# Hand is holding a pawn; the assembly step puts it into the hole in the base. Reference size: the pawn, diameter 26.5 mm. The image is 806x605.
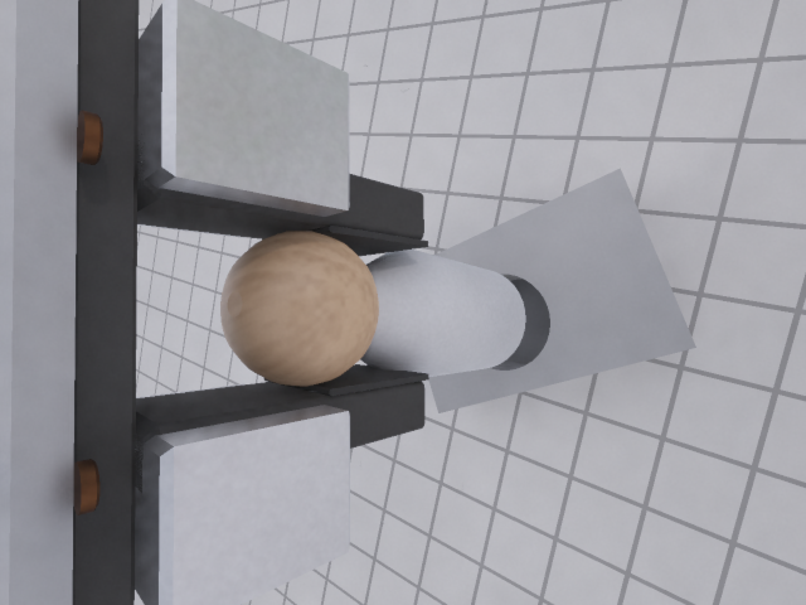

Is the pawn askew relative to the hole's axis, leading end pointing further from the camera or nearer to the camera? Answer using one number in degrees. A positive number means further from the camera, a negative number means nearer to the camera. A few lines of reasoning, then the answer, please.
If it were straight, the pawn would be seen about 22° from end-on
It's seen about 26° from end-on
Its tail end leans 26 - 22 = 4° further from the camera, so its leading end points nearer to the camera
So: -4

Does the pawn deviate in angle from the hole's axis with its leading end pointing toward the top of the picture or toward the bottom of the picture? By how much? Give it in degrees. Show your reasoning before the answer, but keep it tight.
Leading end at [478, 318]
50 mm back along its center line: [350, 311]
If it were straight, that would be at [365, 321]
The difference has a component of 11.2 px toward the top of the picture
At about 5.81 px/mm, that's 11.2 / 5.81 = 1.9 mm
Its tail end leans asin(1.9 / 50) = 2° that way, so its leading end points toward the bottom of the picture
So: Down, 2°

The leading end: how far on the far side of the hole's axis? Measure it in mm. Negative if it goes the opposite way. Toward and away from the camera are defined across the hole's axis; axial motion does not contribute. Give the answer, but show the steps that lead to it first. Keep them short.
Leading end at [478, 318], hole at [501, 322]
Gap along the axis ≈ 11.7 mm
Pushed straight in, it lands at [493, 318]
Its miss has a component of 7.3 px further from the camera
Scale that way ≈ 3.35 px/mm
Offset = 7.3 / 3.35 = 2.2 mm
So: 2.2

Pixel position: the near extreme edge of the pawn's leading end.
[524, 316]

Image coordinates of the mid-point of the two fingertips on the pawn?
[391, 310]

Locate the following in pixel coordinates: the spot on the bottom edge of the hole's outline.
[503, 370]

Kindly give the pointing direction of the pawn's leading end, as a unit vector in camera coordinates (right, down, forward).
[0.58, 0.06, 0.81]

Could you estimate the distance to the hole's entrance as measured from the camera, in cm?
12.9 cm

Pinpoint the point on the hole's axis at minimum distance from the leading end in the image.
[486, 322]
